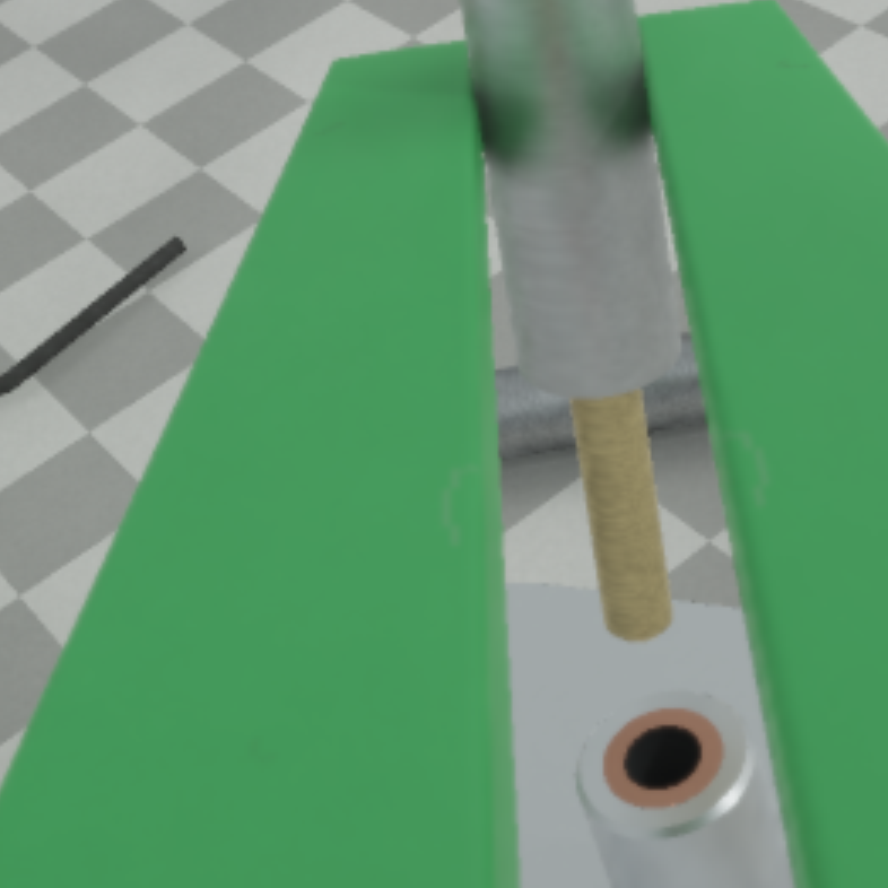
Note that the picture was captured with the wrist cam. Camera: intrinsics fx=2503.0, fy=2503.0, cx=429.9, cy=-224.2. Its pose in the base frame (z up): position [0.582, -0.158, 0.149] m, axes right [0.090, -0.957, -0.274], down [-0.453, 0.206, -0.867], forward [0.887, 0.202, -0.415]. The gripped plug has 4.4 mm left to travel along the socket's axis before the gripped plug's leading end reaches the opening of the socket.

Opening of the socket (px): (662, 757)
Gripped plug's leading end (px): (639, 626)
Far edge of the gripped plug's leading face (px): (634, 612)
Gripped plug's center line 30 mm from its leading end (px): (570, 156)
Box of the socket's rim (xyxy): [623, 725, 702, 790]
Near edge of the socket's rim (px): (672, 787)
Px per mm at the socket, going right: 17.9
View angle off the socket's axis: 44 degrees
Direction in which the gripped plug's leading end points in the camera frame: [0.15, 0.94, 0.30]
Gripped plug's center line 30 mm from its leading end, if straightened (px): (501, 208)
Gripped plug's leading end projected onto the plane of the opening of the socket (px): (658, 682)
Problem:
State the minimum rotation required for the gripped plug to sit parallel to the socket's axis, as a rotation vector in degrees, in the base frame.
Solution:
[-6, -8, 0]
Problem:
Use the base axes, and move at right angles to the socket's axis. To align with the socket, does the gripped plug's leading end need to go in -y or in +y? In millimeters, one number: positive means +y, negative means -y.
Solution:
-0.3
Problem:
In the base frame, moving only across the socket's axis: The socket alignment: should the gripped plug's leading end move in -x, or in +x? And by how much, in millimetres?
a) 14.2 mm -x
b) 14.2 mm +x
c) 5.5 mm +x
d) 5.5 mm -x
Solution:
d
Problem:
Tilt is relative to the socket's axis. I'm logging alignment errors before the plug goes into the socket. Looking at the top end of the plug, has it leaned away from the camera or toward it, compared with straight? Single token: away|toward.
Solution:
away
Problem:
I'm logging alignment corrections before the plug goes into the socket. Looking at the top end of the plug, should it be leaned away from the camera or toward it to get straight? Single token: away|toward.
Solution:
toward
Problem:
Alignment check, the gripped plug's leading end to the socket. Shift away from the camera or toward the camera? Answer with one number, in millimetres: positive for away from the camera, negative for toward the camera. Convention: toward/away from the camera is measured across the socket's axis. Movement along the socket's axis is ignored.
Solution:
-5.4
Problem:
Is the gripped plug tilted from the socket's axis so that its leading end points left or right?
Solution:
Left
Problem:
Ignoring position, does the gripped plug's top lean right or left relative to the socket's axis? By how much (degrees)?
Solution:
Right, 8 degrees
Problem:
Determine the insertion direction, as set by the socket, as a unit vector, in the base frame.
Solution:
[0.00, 0.00, -1.00]
